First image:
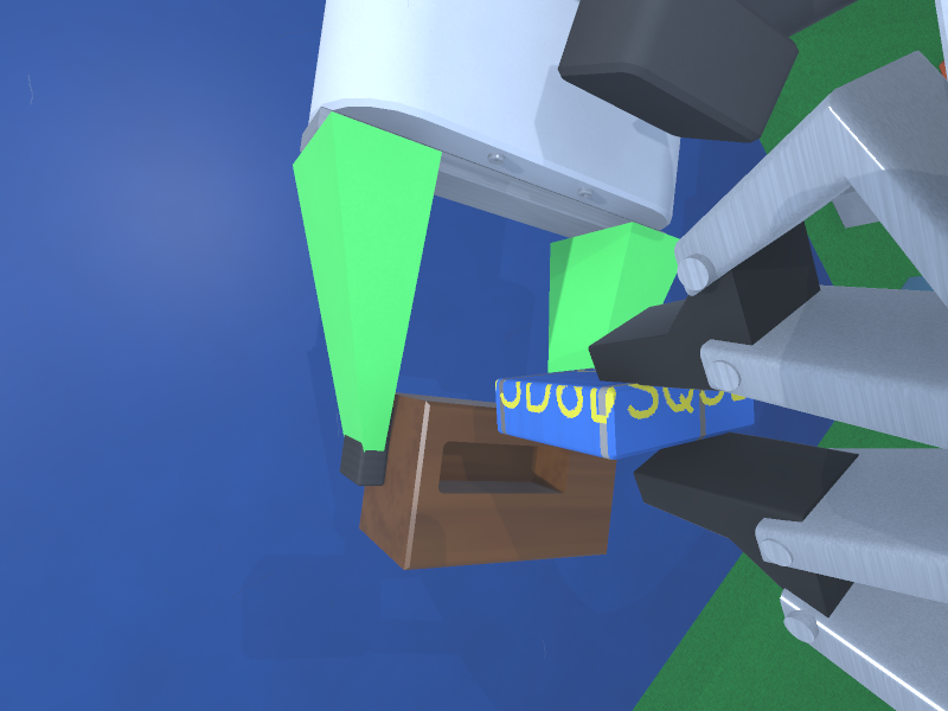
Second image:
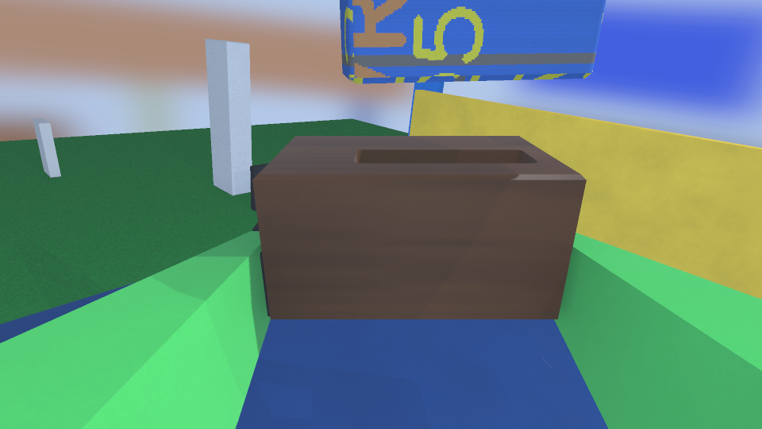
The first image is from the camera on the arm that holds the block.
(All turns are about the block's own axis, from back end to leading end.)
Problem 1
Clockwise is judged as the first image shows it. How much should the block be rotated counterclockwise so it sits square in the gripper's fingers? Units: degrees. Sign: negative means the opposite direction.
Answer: 22
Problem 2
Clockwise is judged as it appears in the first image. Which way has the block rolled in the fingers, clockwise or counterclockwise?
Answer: clockwise
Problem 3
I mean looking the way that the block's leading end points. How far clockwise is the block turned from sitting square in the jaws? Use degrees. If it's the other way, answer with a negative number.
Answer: 22
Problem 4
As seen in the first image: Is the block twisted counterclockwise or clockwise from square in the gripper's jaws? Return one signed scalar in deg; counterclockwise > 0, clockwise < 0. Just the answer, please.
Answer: -22
